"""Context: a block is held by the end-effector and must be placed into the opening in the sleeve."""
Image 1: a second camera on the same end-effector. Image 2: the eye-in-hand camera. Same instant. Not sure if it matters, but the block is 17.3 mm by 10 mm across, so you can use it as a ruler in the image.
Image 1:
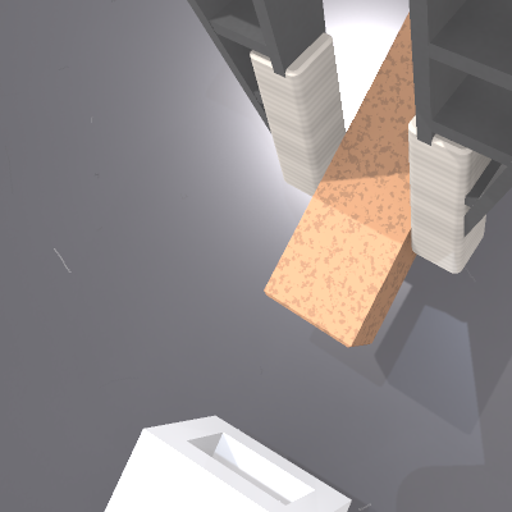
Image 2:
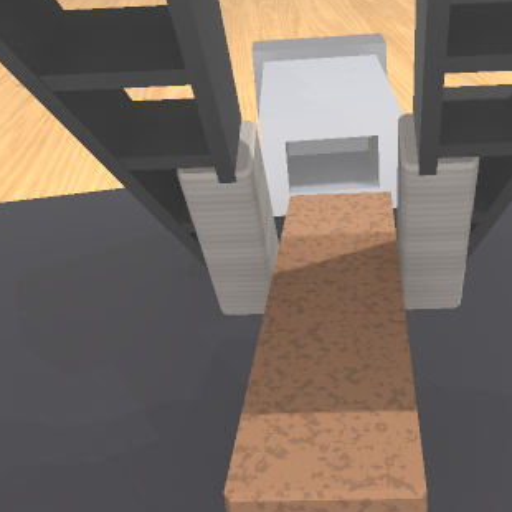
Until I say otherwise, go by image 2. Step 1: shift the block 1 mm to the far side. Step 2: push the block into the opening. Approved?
No. That move goes the wrong way. Swing the block's rear end 5° right and 4° to the far side, pivoting on its tip. Shift the block 1 mm to the near side. Then slide it straight in.
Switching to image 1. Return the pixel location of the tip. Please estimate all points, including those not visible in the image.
[317, 320]
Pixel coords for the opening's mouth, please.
[251, 465]
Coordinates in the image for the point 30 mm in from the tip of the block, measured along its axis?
[400, 157]
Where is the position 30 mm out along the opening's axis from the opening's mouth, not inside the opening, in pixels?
[330, 286]
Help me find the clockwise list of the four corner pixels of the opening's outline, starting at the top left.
[186, 440], [223, 432], [315, 490], [285, 505]
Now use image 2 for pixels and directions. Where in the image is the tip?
[341, 219]
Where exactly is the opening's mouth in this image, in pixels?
[333, 164]
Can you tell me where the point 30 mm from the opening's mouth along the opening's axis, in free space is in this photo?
[344, 230]
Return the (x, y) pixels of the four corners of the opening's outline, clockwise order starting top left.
[285, 141], [378, 135], [379, 187], [289, 193]
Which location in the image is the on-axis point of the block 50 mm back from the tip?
[334, 390]
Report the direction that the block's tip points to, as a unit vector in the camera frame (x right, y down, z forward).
[0.03, -0.36, 0.93]
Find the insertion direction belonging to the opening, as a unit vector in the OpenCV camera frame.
[-0.06, -0.41, 0.91]
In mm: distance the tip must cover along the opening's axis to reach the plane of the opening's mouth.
24 mm
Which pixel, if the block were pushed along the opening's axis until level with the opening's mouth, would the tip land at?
[333, 167]
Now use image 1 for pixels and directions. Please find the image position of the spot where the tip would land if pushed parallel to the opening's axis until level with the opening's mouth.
[253, 465]
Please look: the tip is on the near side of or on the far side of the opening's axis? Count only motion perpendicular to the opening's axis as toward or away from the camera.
Far side
